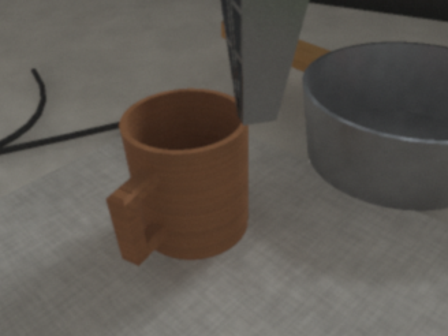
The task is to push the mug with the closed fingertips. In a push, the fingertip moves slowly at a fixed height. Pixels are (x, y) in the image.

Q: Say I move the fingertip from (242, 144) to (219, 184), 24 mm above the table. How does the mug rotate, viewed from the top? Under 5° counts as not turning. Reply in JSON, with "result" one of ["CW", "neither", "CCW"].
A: {"result": "CW"}
